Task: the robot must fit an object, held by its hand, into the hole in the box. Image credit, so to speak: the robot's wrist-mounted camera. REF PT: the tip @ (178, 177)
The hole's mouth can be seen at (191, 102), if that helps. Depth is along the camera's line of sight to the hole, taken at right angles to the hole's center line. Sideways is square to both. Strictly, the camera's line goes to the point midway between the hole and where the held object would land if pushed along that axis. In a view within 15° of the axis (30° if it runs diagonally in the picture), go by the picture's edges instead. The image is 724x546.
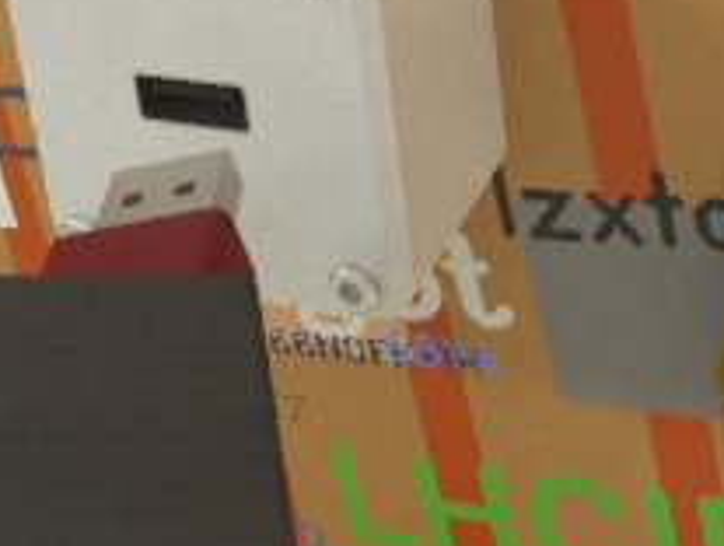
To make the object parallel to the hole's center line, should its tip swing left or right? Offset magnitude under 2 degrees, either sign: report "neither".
Right
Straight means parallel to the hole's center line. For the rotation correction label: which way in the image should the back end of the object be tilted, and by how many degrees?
Left, 15°
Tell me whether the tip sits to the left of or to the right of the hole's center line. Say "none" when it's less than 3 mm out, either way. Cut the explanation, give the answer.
Right
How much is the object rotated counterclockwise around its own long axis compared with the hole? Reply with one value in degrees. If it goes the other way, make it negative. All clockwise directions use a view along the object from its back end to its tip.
11
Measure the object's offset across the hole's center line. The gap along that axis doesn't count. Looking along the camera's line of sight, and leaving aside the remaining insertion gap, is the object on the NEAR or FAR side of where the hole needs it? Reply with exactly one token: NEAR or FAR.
NEAR
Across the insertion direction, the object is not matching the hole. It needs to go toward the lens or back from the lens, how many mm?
Back from the lens, 4.0 mm.
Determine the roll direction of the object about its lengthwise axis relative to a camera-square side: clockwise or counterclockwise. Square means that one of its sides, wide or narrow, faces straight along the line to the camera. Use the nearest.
Counterclockwise
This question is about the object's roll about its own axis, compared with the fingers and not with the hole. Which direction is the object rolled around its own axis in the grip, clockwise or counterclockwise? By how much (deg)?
23 degrees counterclockwise
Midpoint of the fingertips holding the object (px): (76, 436)
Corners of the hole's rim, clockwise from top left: (134, 74), (242, 87), (249, 132), (142, 117)
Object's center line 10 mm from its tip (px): (158, 243)
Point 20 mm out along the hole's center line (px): (92, 206)
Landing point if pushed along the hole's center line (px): (240, 109)
